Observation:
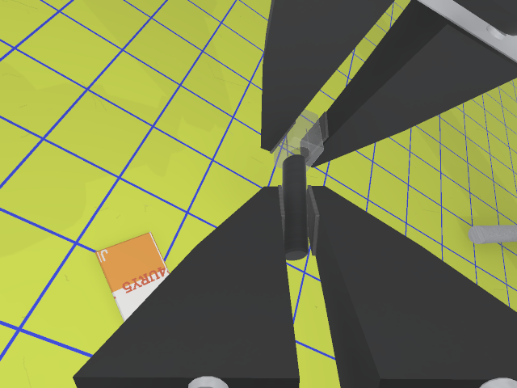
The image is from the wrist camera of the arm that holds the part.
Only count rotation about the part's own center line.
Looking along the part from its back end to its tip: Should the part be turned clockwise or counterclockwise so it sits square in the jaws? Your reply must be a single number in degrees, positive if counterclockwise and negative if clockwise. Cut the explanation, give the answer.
28
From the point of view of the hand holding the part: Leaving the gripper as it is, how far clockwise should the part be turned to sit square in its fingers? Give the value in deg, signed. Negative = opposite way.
-28
